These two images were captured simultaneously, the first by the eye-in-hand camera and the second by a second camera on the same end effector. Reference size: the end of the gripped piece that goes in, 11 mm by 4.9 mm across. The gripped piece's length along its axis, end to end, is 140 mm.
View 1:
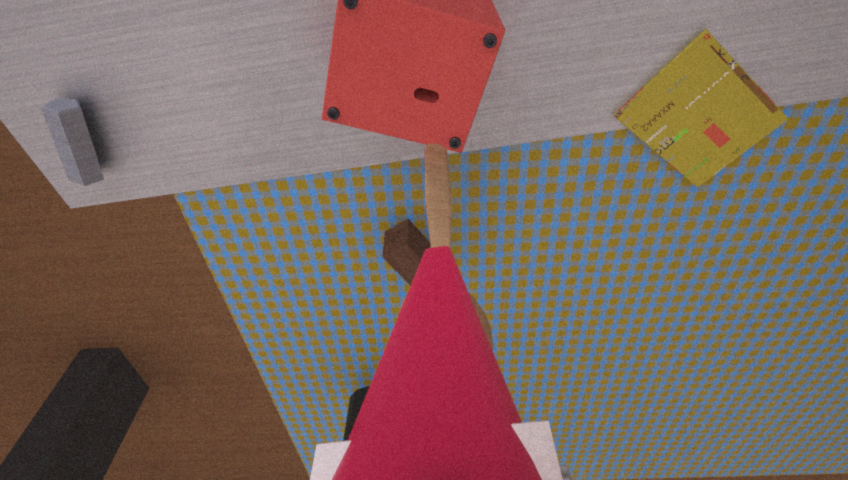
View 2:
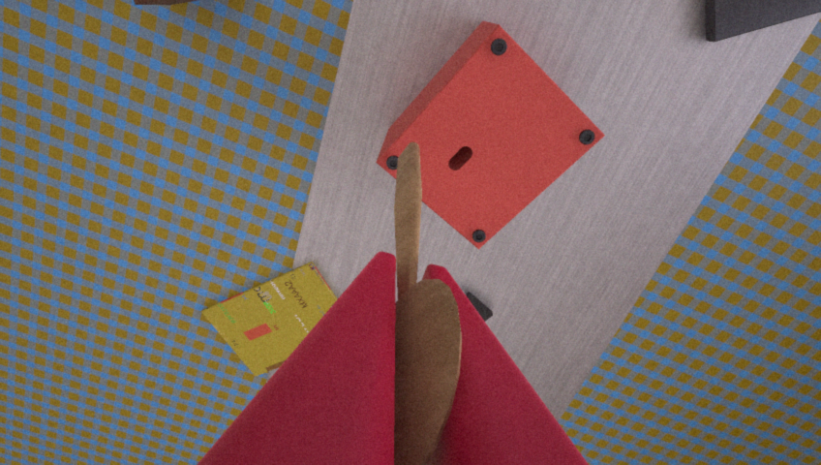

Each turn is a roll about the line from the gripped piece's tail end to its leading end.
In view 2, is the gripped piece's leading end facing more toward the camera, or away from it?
away
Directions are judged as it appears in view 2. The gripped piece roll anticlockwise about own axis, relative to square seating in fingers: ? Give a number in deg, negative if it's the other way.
-20.7
